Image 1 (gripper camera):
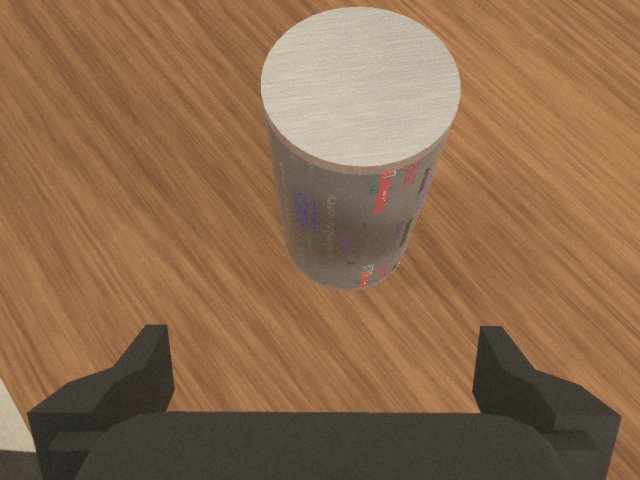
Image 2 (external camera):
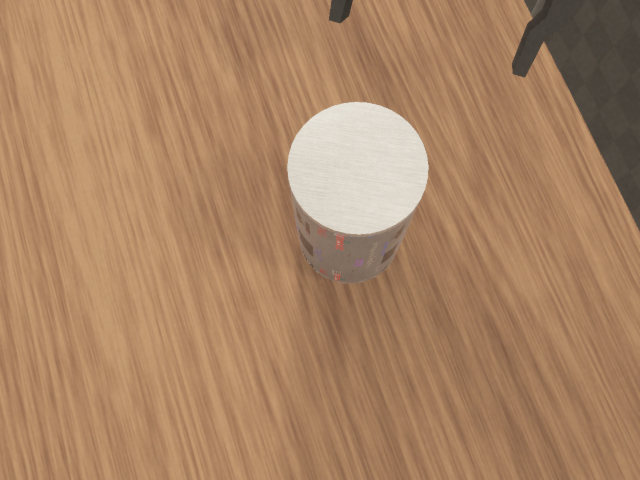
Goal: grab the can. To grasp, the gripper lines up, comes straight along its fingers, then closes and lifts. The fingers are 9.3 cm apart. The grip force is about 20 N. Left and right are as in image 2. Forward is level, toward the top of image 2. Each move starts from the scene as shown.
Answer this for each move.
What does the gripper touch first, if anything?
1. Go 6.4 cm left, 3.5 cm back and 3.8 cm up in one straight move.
Nothing
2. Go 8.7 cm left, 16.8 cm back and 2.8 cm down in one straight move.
The can
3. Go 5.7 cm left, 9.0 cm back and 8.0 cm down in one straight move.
The can
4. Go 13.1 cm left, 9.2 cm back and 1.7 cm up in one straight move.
The can
